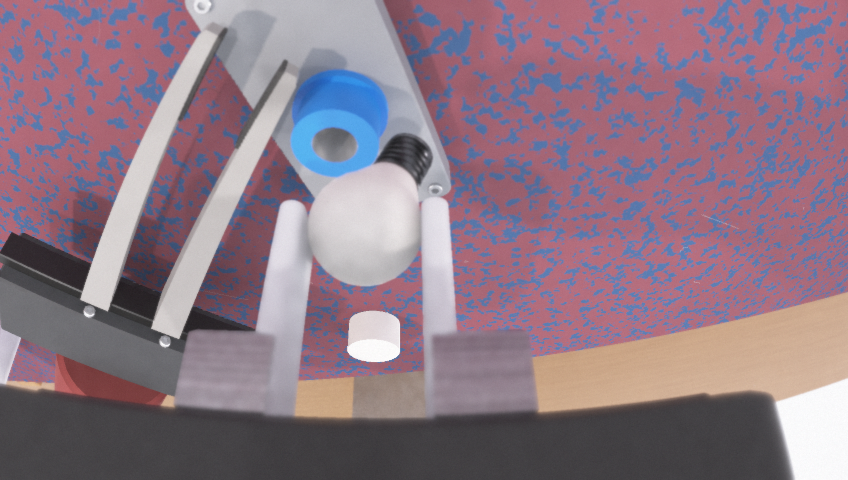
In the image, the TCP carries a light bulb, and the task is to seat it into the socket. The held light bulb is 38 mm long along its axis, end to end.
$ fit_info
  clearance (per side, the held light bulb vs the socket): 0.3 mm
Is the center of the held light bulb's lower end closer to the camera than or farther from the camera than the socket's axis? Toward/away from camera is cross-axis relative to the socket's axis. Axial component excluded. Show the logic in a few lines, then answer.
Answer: Leading end at [410, 152], socket at [334, 145]
Gap along the axis ≈ 11.8 mm
Pushed straight in, it lands at [410, 122]
Its miss has a component of 28.9 px closer to the camera
Scale that way ≈ 2.94 px/mm
Offset = 28.9 / 2.94 = 9.8 mm
=> Closer

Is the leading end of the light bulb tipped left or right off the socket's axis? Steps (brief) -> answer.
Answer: Leading end at [410, 152]
30 mm back along its center line: [357, 241]
If it were straight, that would be at [411, 252]
The difference has a component of 54.1 px left
At about 5.03 px/mm, that's 54.1 / 5.03 = 10.8 mm
Its tail end leans asin(10.8 / 30) = 21° that way, so its leading end points right
=> Right

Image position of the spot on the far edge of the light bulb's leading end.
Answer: [407, 169]

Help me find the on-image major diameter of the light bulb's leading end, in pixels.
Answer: 48 px

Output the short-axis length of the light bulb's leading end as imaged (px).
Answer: 35 px

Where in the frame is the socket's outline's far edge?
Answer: [334, 162]

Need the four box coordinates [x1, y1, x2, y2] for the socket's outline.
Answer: [311, 127, 357, 162]

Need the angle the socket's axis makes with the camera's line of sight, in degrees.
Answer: 41°

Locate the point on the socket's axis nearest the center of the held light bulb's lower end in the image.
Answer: [329, 175]
